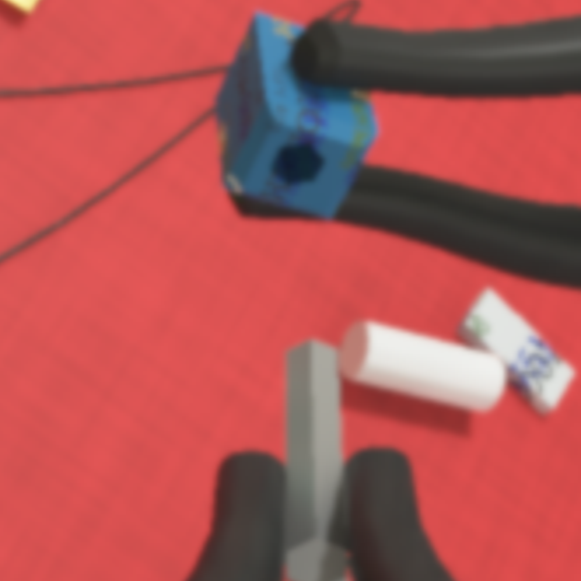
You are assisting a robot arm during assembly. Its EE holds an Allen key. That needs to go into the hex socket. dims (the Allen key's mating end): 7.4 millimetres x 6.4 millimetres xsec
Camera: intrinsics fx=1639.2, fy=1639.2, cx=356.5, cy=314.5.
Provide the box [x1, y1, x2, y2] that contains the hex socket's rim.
[270, 143, 324, 184]
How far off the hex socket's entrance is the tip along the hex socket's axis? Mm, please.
34.9 mm
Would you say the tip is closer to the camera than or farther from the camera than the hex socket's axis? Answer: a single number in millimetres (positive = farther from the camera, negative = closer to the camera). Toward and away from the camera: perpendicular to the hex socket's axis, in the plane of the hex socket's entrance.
3.1
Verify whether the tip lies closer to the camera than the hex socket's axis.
No
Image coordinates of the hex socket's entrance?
(297, 164)
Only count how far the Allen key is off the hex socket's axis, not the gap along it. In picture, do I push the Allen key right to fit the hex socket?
Yes
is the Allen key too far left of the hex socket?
yes
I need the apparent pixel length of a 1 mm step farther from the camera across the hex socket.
5.8
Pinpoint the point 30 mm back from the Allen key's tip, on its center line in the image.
(316, 543)
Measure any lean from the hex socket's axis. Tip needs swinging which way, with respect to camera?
Toward the camera.
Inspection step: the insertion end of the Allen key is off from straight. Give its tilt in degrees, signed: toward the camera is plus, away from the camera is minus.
-2°
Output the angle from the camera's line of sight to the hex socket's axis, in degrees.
38°
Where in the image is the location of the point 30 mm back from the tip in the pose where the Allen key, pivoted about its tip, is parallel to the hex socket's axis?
(336, 548)
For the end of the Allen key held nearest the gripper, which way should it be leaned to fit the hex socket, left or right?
right
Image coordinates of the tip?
(311, 358)
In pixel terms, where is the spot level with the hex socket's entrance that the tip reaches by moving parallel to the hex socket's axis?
(287, 183)
